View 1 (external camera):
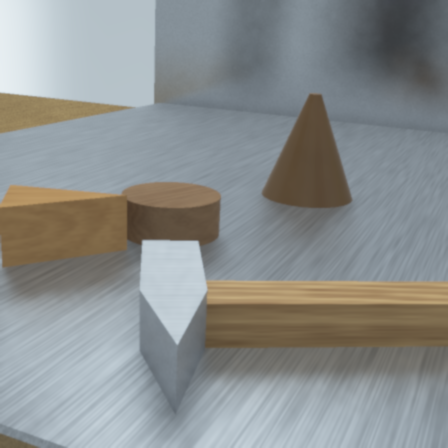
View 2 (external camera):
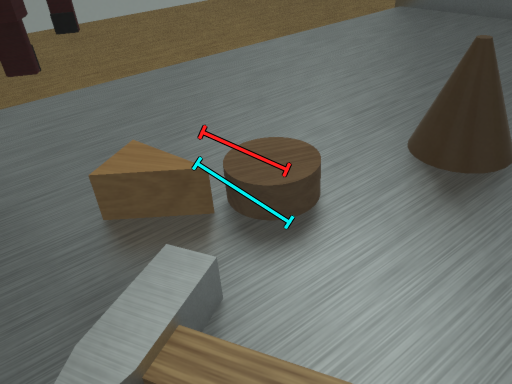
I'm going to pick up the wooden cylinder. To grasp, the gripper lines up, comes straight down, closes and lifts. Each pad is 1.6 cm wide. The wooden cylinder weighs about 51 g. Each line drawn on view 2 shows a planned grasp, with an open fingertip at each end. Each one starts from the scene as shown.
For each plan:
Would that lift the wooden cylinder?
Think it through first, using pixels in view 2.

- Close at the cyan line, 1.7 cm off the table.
Open fingertips: [197, 163] and [289, 222]
Way in: clear.
The fingers overlap it by 0.9 cm from their tips.
They meet a corner or a slope.
That's too steep for friction to hold.
Answer: No

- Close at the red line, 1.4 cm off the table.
Open fingertips: [202, 132] and [286, 169]
Way in: a finger hits the wooden cylinder at [294, 151].
Answer: No
